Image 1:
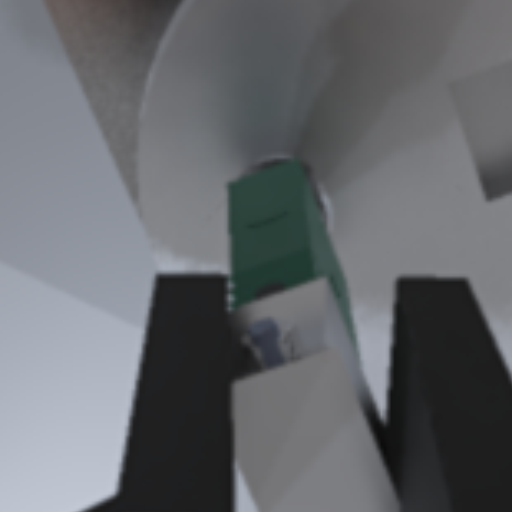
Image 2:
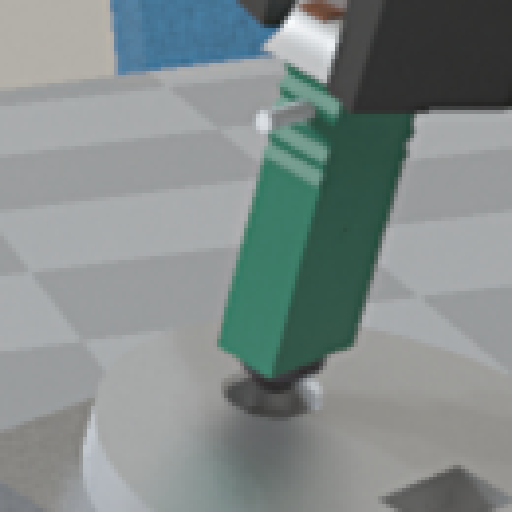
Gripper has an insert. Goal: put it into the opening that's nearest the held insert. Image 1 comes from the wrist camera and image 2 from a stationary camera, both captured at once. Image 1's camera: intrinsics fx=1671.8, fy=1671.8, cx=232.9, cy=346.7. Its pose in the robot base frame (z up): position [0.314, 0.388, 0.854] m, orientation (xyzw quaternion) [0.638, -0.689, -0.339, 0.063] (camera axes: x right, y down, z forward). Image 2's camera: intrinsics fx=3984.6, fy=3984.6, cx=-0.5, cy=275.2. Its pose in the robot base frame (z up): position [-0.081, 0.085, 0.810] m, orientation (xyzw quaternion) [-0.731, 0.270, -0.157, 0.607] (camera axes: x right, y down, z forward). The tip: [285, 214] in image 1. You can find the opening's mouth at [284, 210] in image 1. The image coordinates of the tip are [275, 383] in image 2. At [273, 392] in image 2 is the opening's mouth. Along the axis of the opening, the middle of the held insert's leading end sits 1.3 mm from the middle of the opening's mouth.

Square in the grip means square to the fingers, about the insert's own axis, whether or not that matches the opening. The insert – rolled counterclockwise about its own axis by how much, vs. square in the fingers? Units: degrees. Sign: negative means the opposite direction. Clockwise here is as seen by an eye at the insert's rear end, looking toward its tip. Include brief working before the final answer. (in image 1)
Across its tip, its midline runs from [269, 219] to [300, 208]
Square in the fingers, that would run from [268, 213] to [301, 214]
So it's rolled about 22° counterclockwise
=> 22
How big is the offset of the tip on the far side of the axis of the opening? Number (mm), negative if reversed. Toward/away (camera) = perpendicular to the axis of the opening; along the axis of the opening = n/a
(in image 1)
0.0
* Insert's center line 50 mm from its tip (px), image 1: [308, 417]
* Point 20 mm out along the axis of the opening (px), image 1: [292, 278]
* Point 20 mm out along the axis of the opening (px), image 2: [310, 253]
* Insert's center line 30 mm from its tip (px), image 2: [330, 172]
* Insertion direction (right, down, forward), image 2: [-0.19, 0.87, 0.46]
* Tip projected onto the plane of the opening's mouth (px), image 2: [273, 392]
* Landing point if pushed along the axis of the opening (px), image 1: [284, 209]
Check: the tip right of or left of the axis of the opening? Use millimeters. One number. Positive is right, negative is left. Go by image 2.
0.1
